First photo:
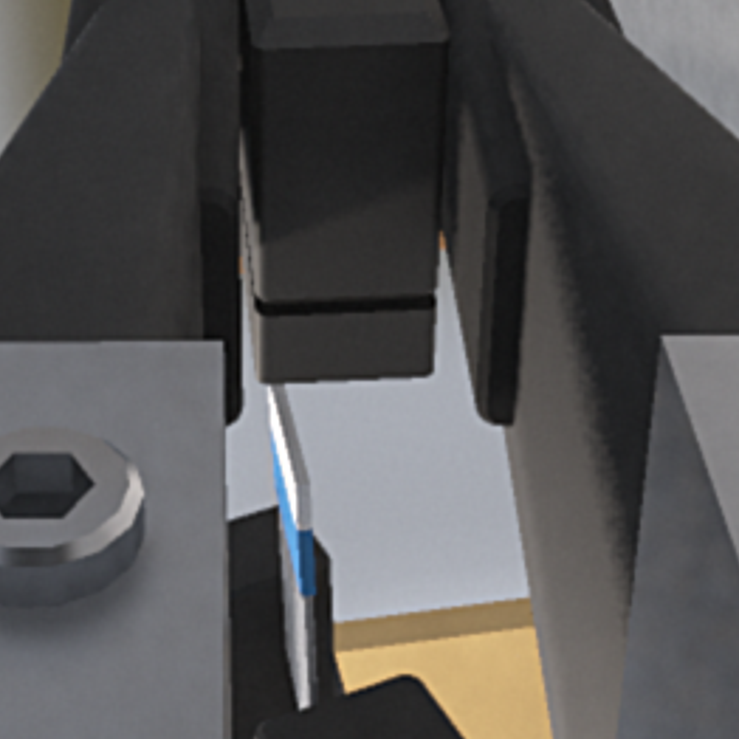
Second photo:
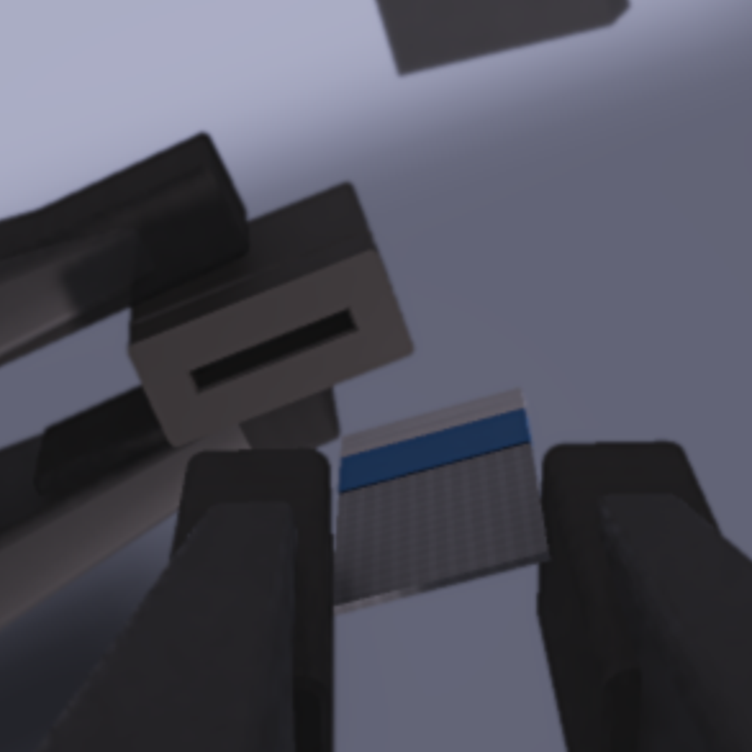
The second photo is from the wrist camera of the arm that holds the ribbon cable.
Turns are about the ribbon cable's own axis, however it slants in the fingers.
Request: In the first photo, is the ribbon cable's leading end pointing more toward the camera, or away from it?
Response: toward

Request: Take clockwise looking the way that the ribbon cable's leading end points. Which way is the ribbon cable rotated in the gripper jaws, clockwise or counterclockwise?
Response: counterclockwise

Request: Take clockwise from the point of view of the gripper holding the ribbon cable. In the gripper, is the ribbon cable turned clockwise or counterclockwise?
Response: counterclockwise
